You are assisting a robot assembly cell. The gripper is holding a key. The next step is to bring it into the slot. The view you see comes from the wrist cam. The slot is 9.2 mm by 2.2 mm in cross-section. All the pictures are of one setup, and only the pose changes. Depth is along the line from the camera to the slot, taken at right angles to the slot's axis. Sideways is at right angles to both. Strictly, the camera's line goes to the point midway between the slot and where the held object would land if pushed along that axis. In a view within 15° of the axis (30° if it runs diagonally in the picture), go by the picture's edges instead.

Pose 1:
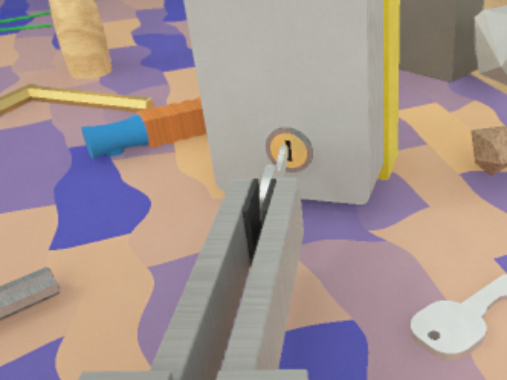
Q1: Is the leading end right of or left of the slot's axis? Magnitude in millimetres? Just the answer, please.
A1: left, 1 mm

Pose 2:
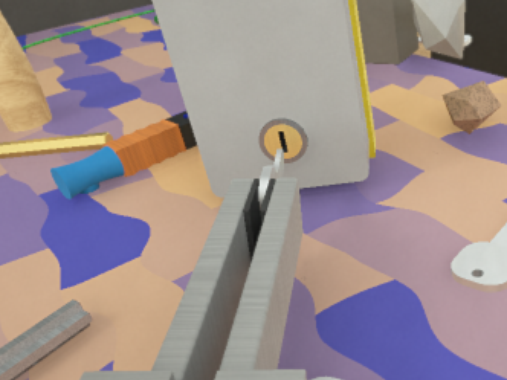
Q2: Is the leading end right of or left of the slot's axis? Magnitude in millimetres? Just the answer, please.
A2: right, 1 mm
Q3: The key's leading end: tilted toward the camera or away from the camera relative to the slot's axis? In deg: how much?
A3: away, 2°
